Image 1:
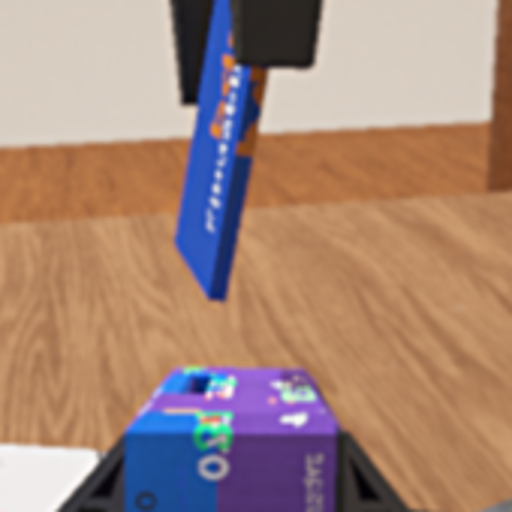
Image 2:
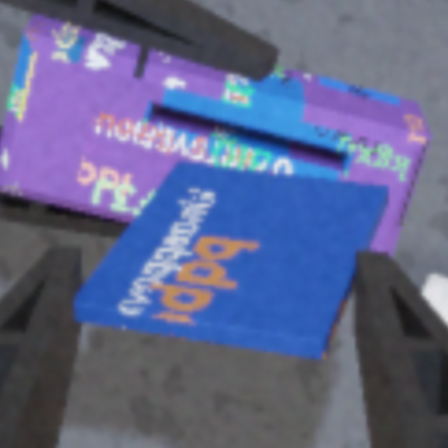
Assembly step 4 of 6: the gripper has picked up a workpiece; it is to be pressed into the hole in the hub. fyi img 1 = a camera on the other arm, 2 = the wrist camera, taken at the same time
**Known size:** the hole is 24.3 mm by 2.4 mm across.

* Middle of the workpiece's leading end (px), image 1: [197, 271]
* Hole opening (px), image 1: [199, 382]
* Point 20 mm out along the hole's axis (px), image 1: [200, 211]
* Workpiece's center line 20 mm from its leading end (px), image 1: [227, 104]
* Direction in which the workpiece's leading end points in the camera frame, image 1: [-0.18, 0.93, 0.32]
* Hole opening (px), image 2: [248, 139]
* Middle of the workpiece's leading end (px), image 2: [281, 180]
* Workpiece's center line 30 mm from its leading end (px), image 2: [201, 320]
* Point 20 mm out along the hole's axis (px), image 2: [249, 198]
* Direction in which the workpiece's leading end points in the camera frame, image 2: [0.29, -0.44, 0.85]
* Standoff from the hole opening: 13.0 mm
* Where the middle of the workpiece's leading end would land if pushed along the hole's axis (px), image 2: [278, 143]
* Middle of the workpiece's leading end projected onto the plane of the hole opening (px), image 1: [196, 379]
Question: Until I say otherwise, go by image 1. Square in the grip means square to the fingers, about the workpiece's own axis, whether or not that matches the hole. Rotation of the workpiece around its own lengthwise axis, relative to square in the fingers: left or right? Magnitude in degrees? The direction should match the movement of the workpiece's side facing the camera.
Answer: Right, 0.9°
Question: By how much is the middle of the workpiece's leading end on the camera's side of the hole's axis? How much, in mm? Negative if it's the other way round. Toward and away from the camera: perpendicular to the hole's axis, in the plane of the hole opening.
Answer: -3.6
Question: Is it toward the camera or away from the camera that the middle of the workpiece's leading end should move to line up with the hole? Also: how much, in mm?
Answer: Toward, 3.6 mm
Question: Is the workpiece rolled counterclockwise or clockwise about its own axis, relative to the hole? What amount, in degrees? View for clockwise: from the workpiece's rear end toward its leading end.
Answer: Counterclockwise, 14.3°
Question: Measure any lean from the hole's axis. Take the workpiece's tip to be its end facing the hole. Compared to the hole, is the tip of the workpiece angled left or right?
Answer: Left.
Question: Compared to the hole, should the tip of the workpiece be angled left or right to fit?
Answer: Right.
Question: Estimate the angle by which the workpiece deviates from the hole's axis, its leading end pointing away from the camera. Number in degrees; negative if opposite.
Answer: 14.3
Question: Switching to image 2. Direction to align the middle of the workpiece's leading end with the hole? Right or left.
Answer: Left
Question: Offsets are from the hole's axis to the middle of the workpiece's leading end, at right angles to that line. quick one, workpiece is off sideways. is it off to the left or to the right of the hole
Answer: to the right
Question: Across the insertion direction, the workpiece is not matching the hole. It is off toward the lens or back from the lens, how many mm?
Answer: Back from the lens, 0.7 mm.
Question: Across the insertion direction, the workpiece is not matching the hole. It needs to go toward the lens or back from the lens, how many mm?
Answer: Toward the lens, 0.7 mm.
